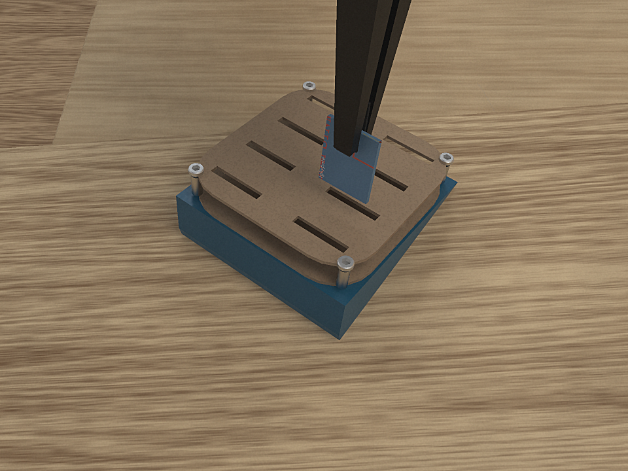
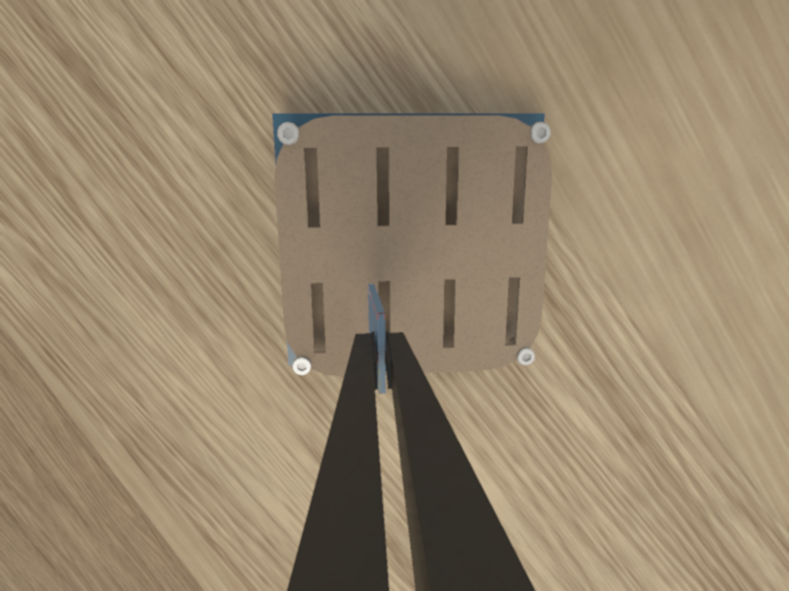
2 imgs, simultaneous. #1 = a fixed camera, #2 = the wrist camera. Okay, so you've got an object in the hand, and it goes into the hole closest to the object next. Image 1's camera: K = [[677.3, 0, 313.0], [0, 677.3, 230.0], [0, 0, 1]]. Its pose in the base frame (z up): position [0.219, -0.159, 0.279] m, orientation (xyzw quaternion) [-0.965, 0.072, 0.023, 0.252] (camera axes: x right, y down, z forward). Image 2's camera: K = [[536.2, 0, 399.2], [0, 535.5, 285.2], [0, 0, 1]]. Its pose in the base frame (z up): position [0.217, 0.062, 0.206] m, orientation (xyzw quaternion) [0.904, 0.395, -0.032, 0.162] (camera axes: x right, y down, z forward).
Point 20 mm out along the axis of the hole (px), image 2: [388, 336]
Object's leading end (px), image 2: [371, 318]
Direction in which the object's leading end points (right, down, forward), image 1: [-0.10, 0.70, 0.71]
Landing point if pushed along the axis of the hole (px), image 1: [340, 206]
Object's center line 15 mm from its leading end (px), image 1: [348, 162]
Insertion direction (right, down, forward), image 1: [-0.09, 0.67, 0.74]
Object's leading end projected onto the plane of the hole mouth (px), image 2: [370, 309]
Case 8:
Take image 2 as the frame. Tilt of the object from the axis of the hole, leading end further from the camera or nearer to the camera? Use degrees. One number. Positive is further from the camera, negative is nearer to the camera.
1
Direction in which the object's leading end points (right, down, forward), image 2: [-0.14, -0.25, 0.96]
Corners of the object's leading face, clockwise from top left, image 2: [367, 284], [374, 283], [375, 351], [369, 352]
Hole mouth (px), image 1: [352, 203]
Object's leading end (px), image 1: [343, 189]
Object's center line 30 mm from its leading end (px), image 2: [380, 351]
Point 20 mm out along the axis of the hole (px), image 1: [358, 169]
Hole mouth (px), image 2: [384, 316]
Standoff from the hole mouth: 9.9 mm
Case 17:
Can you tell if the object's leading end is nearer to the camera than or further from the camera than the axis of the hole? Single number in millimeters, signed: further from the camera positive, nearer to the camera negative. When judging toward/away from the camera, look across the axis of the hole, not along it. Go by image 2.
-3.5
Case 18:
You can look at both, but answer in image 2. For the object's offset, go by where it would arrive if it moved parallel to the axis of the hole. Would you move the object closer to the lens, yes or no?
No
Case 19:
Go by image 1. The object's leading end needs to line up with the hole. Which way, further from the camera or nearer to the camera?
Further
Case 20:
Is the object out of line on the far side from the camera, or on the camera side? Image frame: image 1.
On the camera side, 3.1 mm.
